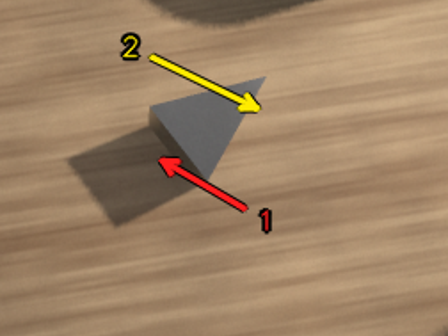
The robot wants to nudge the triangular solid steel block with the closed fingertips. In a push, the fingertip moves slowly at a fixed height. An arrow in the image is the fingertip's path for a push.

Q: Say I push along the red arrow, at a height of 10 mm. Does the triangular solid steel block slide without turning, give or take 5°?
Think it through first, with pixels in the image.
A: The push goes from [244, 208] to [162, 160].
In the image, it goes mostly left.
The center of mass is at [202, 129]. Projected to the push's height, it's at [199, 133].
The push's line passes below the center of mass.
Pushing left, below the center of mass, turns it clockwise.
Answer: No.
